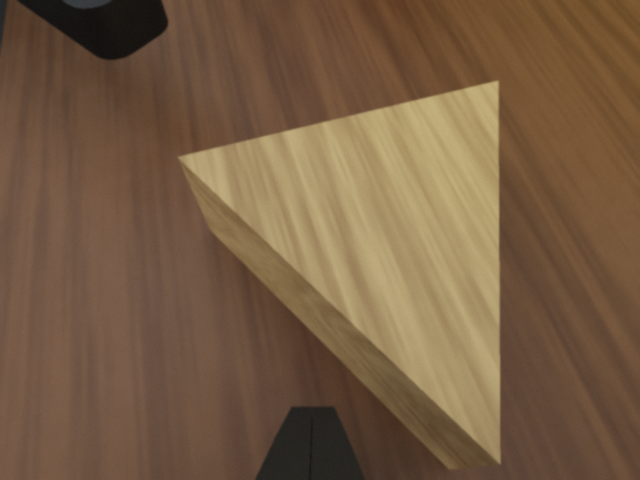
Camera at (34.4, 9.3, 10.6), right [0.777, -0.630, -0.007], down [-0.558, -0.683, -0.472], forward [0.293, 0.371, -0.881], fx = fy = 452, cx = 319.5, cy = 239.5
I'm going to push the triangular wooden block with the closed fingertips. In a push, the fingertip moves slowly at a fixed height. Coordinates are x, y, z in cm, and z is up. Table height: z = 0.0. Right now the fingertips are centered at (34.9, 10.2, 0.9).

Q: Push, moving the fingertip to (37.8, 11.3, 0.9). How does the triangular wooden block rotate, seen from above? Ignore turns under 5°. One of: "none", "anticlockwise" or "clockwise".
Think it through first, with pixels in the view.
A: The push goes from (313, 422) to (384, 294).
In the view, it goes mostly up.
The center of mass is at (376, 241). Projected to the push's height, it's at (373, 253).
The push's line passes right of the center of mass.
Pushing up, right of the center of mass, turns it counterclockwise.
Answer: anticlockwise

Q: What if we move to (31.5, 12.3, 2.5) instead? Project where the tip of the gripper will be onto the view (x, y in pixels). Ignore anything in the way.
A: (69, 445)
